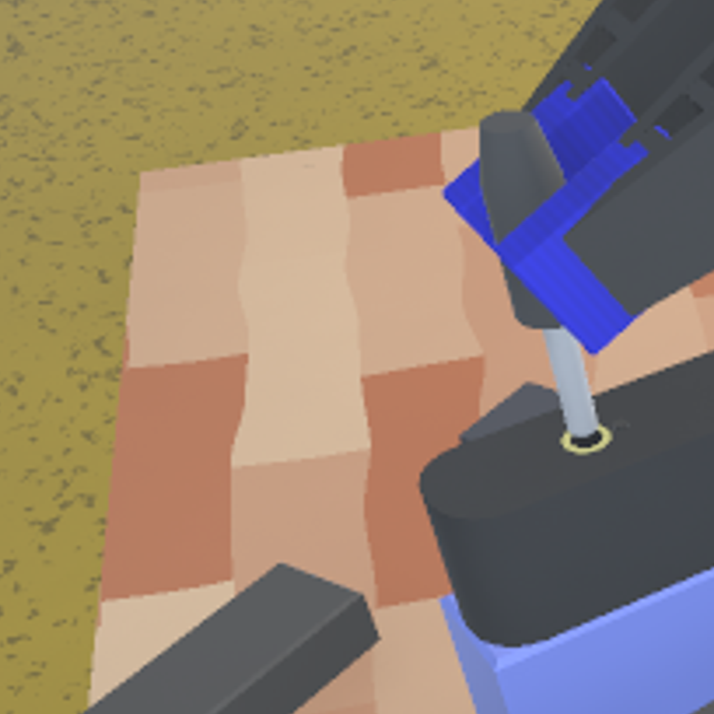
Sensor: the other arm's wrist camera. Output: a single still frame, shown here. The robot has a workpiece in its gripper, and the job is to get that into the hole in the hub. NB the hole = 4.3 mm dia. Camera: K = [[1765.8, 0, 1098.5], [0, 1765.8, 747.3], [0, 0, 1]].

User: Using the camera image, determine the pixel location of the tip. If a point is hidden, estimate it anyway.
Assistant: (584, 431)
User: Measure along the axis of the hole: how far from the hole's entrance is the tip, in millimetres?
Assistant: 1 mm
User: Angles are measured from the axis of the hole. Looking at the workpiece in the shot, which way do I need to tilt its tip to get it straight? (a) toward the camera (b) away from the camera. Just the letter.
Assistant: b
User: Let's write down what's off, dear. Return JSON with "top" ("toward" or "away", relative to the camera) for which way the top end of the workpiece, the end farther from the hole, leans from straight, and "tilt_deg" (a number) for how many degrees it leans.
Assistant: {"top": "away", "tilt_deg": 2}
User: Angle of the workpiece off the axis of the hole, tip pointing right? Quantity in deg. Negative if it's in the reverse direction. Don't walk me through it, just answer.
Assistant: 1
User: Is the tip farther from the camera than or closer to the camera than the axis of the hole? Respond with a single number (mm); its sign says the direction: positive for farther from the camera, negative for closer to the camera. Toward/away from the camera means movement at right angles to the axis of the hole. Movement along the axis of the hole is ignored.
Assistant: 0
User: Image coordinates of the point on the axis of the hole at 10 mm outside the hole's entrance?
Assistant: (571, 374)
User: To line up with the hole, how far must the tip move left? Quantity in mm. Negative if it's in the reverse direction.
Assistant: 0
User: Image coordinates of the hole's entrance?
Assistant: (586, 438)
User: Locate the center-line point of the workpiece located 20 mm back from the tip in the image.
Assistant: (550, 295)
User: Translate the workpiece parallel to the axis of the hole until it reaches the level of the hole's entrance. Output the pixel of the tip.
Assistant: (585, 438)
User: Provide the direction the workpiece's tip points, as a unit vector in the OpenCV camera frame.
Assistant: [0.01, 0.73, 0.69]
